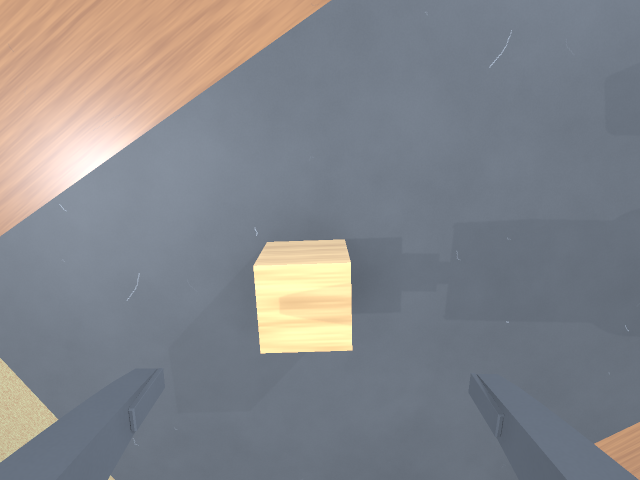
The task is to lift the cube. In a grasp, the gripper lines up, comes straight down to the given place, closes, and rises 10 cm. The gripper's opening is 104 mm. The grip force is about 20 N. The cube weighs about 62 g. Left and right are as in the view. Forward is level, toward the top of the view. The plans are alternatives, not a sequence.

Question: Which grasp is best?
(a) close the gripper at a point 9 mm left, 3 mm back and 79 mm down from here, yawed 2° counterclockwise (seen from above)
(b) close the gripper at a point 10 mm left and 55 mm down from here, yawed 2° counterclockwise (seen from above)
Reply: (a)

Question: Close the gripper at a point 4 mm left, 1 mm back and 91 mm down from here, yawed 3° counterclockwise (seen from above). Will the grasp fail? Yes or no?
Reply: No

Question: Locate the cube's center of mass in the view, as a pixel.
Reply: [306, 291]

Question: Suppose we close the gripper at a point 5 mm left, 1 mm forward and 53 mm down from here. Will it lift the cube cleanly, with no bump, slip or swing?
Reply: No.

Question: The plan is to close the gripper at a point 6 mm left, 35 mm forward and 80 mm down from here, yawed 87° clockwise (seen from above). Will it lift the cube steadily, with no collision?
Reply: No.

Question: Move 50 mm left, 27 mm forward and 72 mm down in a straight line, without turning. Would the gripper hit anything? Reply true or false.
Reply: true
